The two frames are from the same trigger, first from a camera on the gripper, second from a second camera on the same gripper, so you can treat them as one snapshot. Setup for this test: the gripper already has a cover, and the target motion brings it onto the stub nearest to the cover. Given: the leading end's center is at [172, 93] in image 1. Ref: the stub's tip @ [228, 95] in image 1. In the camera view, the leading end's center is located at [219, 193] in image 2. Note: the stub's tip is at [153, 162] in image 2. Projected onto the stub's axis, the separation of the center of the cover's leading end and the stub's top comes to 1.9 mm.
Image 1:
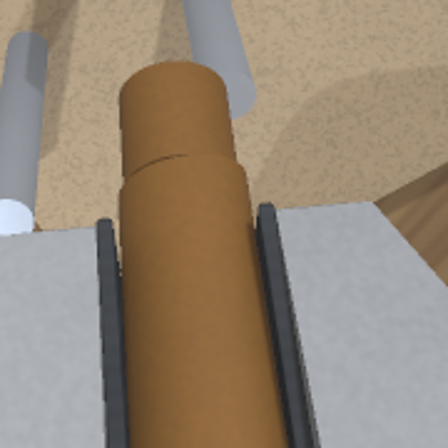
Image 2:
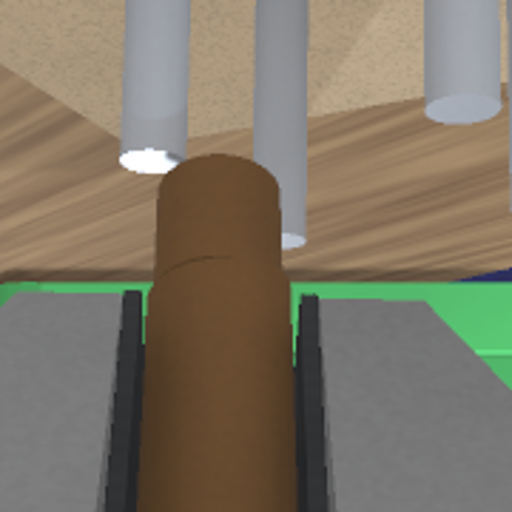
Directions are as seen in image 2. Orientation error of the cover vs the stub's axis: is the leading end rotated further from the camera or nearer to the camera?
further
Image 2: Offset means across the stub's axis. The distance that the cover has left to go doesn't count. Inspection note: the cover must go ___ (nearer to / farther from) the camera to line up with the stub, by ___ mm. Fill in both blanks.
Nearer to, 1.7 mm
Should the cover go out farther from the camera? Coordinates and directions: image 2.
No
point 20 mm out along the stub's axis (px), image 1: [258, 223]
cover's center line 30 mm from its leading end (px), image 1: [205, 420]
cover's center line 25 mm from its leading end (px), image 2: [216, 461]
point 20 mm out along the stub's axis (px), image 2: [145, 405]
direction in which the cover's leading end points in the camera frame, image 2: [0.00, -0.85, 0.52]
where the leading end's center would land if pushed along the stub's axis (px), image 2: [219, 171]
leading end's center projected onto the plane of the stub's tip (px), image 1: [171, 83]
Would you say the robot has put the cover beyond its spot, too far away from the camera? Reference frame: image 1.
No
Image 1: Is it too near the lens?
Yes
